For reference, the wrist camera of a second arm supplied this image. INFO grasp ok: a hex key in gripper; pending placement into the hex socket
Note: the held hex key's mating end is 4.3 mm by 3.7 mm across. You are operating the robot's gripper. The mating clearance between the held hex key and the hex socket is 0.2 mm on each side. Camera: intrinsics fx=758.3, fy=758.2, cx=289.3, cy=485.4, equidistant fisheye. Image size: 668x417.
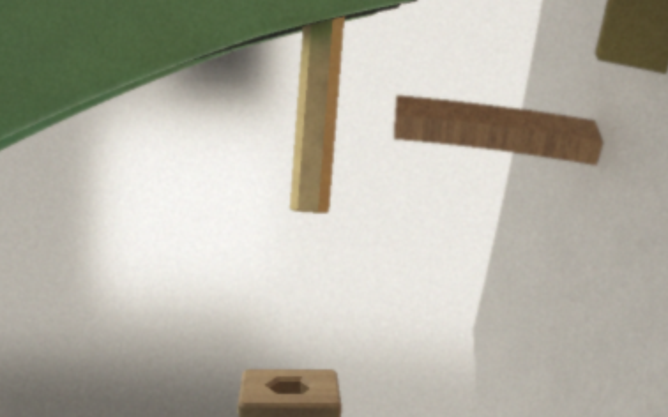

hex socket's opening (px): (289, 384)
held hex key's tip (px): (309, 212)
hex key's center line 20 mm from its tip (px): (323, 27)
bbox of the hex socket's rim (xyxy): [270, 377, 309, 392]
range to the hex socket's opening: 8.7 cm
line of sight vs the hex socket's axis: 67°
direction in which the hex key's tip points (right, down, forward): [-0.07, 0.92, 0.39]
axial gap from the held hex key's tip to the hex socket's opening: 20 mm
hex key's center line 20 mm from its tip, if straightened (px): (310, 23)
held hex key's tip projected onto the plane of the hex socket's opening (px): (307, 385)

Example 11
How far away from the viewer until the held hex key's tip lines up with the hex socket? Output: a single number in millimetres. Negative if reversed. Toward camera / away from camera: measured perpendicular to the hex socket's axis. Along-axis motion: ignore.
0

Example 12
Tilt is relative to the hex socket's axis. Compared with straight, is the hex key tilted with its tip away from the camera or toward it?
It's tilted with its tip toward the camera.

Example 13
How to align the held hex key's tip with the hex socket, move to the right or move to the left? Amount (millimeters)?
left, 2 mm
